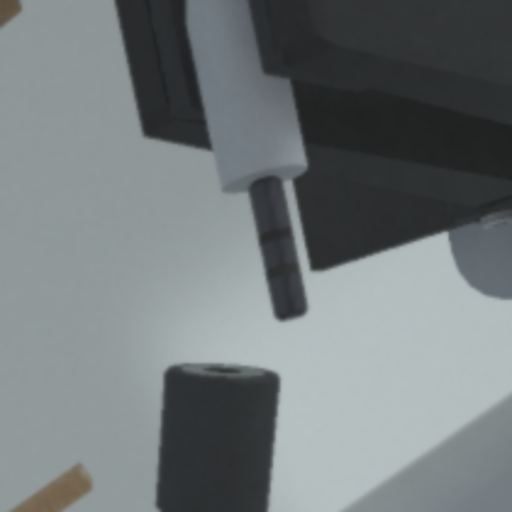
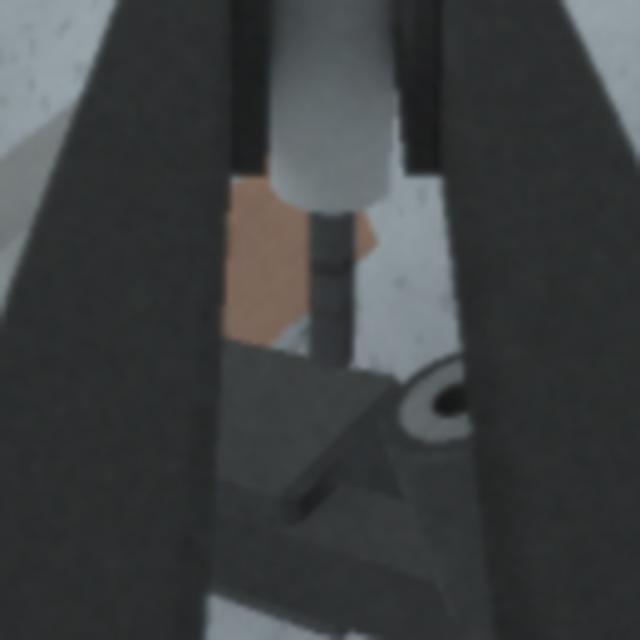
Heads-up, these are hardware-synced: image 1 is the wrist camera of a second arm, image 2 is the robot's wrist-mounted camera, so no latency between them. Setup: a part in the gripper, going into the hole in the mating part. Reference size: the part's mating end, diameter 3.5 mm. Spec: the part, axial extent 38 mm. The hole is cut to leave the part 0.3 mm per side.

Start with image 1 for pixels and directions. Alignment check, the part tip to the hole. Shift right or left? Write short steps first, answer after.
Tip at (292, 318), hole at (222, 370)
Gap along the axis ≈ 6.1 mm
Pushed straight in, it lands at (286, 379)
Its miss has a component of 64.6 px right
Scale that way ≈ 9.79 px/mm
Offset = 64.6 / 9.79 = 6.6 mm
=> left
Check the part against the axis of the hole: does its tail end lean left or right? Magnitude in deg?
left, 17°
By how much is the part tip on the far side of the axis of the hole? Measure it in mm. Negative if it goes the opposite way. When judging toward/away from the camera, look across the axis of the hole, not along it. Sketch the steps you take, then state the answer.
Image 1: tip at (292, 318), hole at (222, 370)
Image 2: tip at (331, 362), hole at (457, 399)
Let g be the gap along the axis, d the offset away from image 1's camera, and s the offset to the right in image 1
s ≈ 6.6 mm
In image 1 it looks 5.5 mm out along the axis: 0.99 g + 0.13 d = 5.5
In image 2 it looks 5.5 mm out along the axis: 0.84 g - 0.5 d - 0.22 s = 5.5
Solving: g = 6.0 mm, d = -3.7 mm
=> -3.7
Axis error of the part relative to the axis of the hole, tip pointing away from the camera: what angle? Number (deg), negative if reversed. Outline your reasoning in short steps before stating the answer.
If it were straight, the part would be seen about 85° from end-on
It's seen about 95° from end-on
Its tail end leans 95 - 85 = 10° away from the camera, so its tip points towards the camera
=> -10
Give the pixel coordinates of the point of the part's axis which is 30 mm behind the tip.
(230, 17)
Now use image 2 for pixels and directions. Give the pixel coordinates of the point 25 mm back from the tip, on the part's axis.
(332, 36)
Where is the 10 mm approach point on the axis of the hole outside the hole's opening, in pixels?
(412, 280)
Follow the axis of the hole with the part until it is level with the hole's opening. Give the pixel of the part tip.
(359, 434)
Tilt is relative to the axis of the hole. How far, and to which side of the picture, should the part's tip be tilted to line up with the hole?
19° to the right
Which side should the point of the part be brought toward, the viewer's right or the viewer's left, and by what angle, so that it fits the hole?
The viewer's right, 19°
